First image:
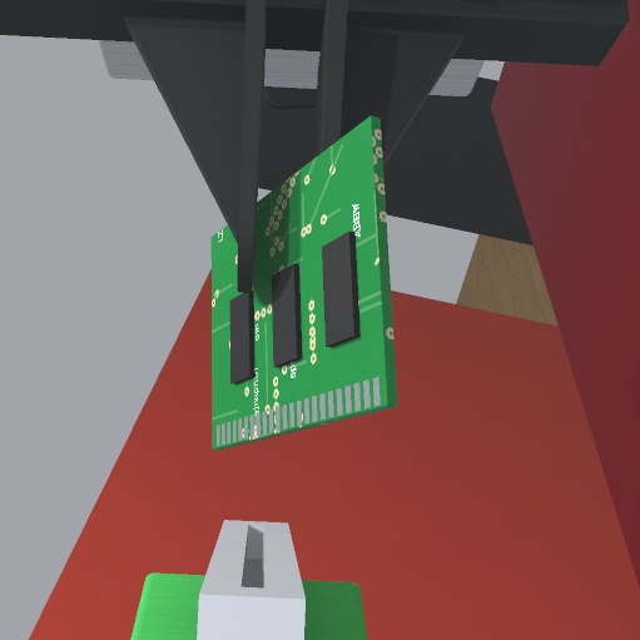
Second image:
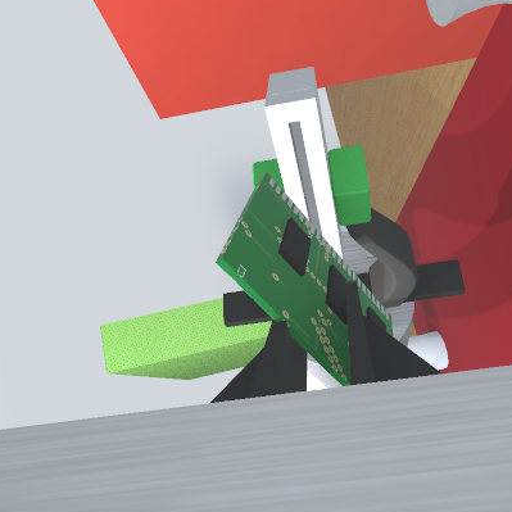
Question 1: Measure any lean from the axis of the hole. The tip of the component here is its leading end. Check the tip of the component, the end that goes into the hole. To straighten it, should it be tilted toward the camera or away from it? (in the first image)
Away from it

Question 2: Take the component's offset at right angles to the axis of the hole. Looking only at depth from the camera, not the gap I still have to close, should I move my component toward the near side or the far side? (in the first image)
Toward the far side.

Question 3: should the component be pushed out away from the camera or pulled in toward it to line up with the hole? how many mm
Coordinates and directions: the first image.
pushed out away from the camera, 1 mm

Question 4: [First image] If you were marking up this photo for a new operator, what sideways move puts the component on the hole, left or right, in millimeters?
Left, 4 mm

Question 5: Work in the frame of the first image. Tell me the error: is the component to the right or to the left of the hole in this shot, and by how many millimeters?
To the right, 4 millimeters

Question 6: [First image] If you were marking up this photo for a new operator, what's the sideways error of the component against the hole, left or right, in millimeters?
Right, 4 mm

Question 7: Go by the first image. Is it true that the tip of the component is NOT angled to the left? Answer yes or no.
yes
